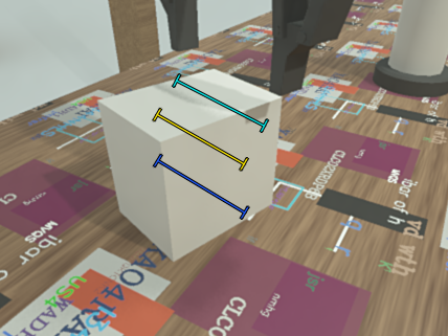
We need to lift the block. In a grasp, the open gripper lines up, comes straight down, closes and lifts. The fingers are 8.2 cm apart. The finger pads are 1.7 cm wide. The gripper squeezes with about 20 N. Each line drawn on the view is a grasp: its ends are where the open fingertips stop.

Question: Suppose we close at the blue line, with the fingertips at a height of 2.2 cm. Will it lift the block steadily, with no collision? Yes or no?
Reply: Yes
